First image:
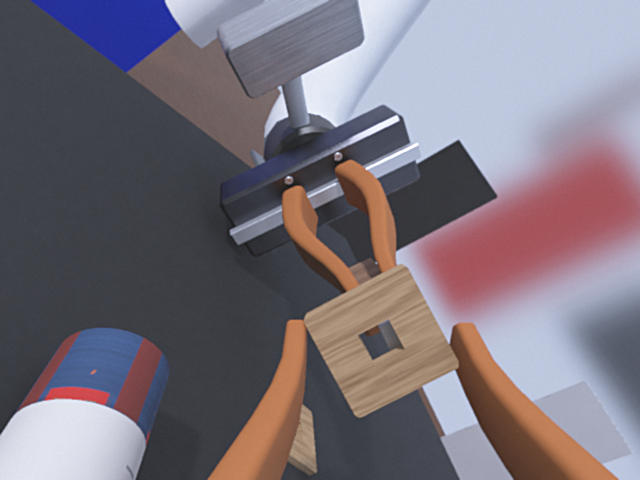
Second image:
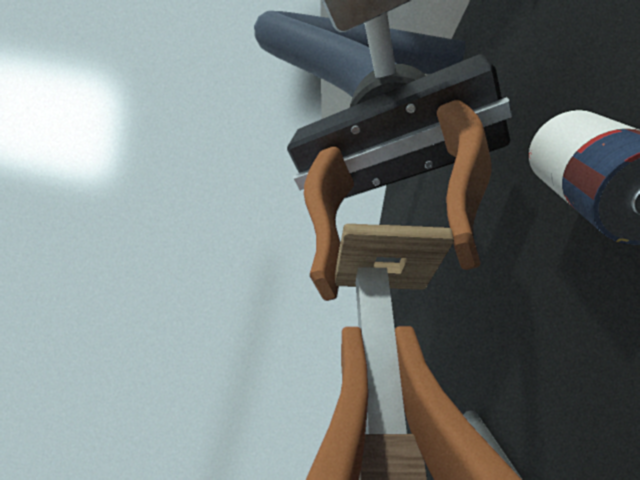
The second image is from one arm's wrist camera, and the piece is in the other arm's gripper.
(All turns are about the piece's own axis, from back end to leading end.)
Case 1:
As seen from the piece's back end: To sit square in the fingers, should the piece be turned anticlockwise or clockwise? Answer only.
Clockwise
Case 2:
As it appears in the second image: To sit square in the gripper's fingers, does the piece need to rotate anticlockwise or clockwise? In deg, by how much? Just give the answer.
Anticlockwise, 29.3°
